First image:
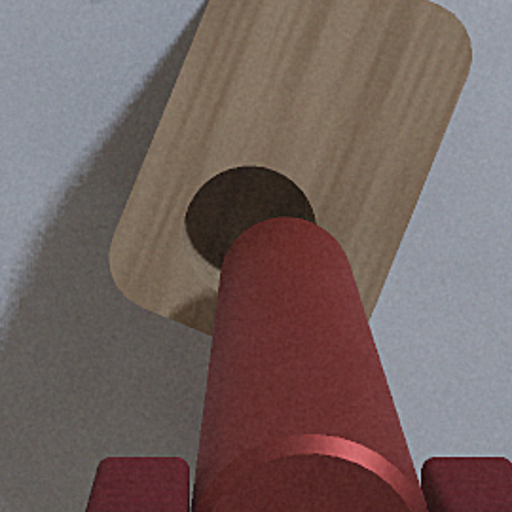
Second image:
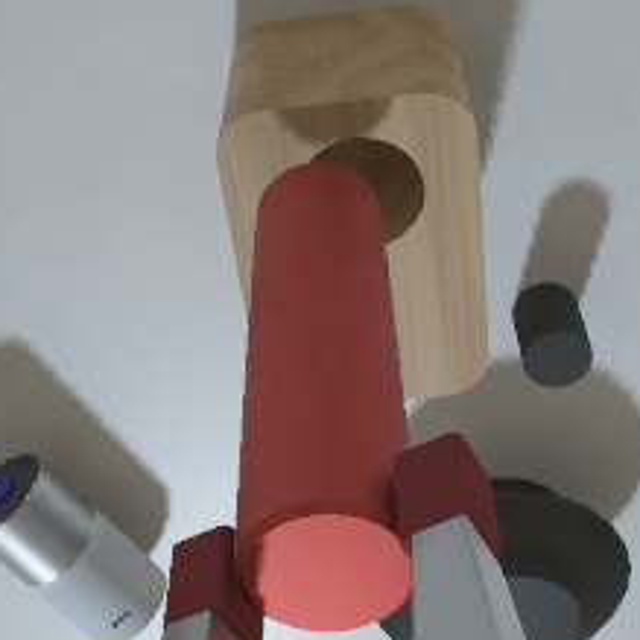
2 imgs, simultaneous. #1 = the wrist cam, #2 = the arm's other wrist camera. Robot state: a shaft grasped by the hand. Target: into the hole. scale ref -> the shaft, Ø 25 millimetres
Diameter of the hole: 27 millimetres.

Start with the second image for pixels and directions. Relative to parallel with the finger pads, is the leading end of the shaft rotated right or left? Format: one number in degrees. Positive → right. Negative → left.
-2
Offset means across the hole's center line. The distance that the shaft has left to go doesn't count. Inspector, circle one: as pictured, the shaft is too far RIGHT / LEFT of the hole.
Left
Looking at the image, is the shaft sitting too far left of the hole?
Yes
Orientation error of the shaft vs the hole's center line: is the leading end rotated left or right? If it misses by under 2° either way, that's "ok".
ok
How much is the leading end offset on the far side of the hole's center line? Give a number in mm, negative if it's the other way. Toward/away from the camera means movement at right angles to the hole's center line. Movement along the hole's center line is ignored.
-2.8
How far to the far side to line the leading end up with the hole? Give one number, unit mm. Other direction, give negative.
2.8
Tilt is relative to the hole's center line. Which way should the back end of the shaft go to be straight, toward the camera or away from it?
Away from the camera, by 2°.
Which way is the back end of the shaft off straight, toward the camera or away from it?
Toward the camera, by 2°.
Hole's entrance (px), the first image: (250, 233)
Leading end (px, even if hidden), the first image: (285, 281)
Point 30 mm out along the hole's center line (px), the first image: (253, 269)
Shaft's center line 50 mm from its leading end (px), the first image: (295, 381)
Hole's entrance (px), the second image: (361, 194)
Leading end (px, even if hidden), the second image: (319, 215)
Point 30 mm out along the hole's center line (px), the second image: (366, 274)
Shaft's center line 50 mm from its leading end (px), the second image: (322, 361)
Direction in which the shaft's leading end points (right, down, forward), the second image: [-0.04, -0.56, 0.83]
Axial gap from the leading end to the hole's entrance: 12.7 mm
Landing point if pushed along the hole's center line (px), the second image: (319, 184)
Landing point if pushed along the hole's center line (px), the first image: (282, 265)
